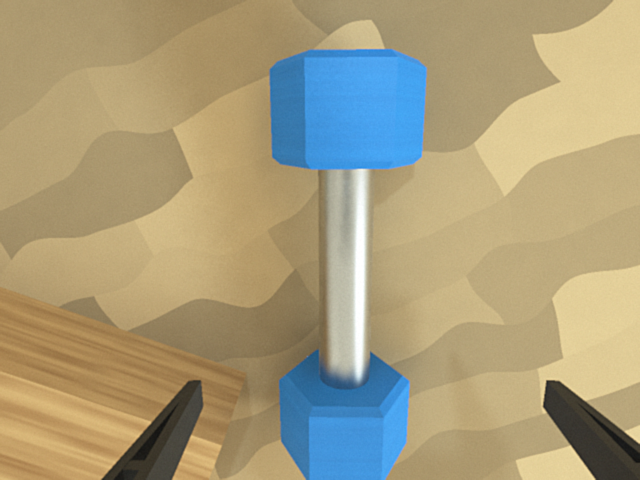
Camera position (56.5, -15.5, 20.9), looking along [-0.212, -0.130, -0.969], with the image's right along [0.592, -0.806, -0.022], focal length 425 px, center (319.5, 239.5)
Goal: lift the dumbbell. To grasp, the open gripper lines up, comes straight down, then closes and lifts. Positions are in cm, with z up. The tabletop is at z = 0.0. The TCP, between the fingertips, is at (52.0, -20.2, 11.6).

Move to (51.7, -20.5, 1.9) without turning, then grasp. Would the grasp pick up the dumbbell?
Yes.
